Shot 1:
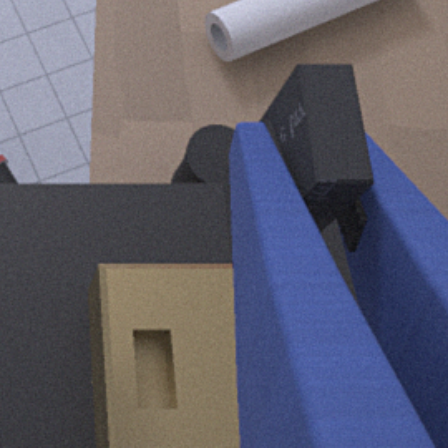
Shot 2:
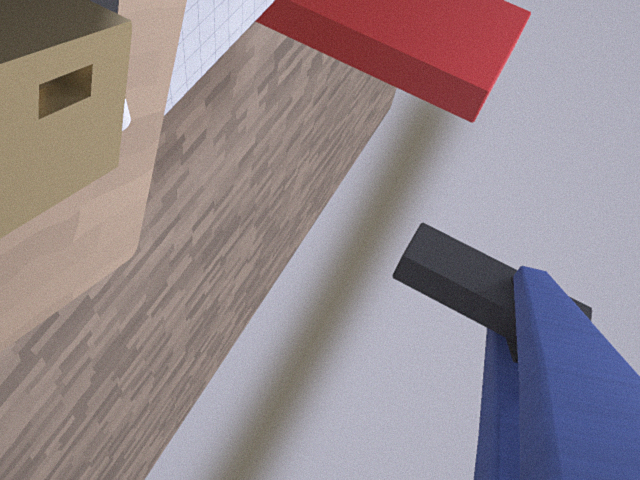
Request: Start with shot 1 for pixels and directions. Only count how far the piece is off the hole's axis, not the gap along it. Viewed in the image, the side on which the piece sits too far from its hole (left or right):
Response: Right
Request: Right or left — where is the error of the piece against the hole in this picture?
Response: Right
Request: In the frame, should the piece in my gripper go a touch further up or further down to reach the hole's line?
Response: down
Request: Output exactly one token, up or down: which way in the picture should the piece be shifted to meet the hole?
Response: down
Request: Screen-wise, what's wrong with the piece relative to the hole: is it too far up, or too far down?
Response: It's too far up on the screen.
